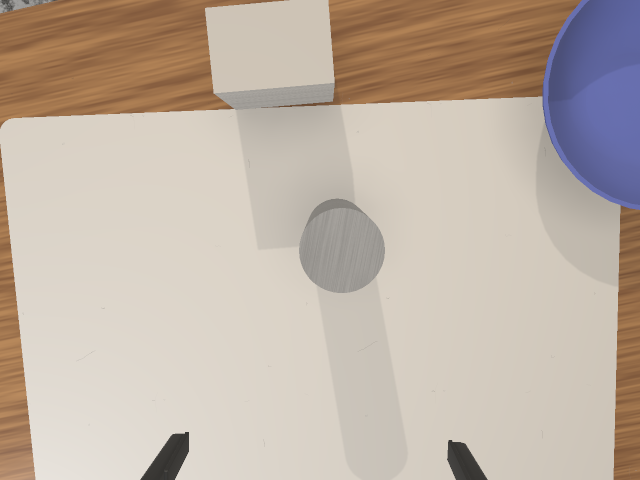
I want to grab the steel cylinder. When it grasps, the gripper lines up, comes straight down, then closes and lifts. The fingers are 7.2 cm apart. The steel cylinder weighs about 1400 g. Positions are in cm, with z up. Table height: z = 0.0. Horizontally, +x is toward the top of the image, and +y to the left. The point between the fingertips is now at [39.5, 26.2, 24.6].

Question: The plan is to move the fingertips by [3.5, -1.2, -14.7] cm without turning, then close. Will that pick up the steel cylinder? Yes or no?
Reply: Yes

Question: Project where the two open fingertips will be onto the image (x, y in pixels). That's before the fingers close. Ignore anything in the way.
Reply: [277, 247] and [410, 251]

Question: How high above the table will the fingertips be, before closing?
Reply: 9.9 cm
